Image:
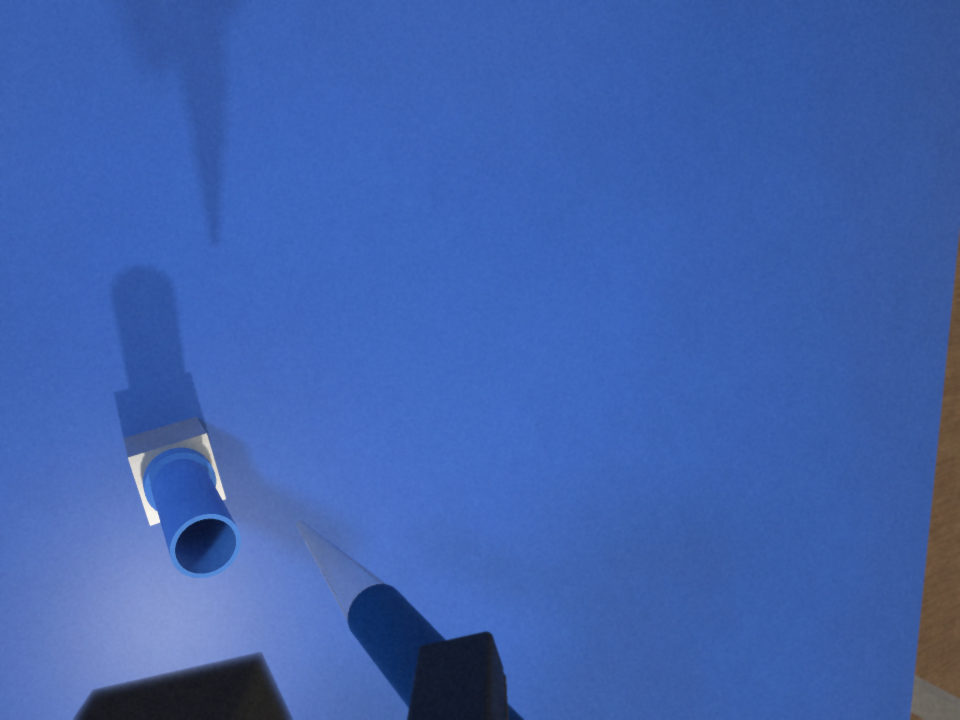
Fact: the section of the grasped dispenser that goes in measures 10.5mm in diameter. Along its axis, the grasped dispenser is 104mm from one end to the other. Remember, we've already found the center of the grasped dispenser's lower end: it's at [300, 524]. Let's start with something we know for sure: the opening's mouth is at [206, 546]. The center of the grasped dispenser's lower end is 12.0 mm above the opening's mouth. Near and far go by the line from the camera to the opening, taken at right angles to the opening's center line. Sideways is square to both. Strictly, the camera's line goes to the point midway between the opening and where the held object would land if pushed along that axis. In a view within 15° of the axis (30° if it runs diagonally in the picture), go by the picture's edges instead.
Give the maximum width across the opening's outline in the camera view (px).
63 px
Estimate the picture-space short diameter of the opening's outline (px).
52 px
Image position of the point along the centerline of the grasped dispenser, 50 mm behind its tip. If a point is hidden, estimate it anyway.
[375, 612]
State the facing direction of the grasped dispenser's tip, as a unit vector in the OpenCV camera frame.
[-0.51, -0.13, 0.85]
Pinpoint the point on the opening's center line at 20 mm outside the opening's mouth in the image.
[220, 579]
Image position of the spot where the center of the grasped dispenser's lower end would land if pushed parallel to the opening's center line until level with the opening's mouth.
[287, 508]
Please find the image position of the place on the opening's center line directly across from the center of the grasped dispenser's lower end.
[214, 565]
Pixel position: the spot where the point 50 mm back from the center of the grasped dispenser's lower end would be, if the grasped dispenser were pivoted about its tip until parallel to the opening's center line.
[372, 618]
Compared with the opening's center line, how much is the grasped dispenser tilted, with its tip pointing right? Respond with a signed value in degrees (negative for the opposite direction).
-1
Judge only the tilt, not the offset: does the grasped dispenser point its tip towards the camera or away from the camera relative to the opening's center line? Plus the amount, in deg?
Away, 1 deg
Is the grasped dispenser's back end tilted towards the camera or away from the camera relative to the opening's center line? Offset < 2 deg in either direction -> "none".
none
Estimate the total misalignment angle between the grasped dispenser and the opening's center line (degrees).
2 deg
